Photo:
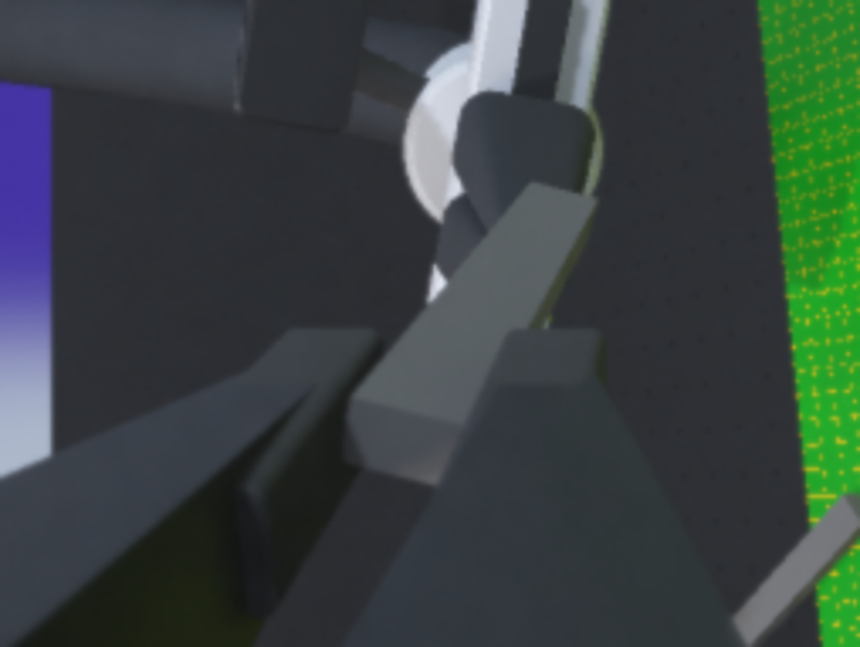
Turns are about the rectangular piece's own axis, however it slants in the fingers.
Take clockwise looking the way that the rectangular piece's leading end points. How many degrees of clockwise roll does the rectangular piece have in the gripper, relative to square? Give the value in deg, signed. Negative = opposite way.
+14.3
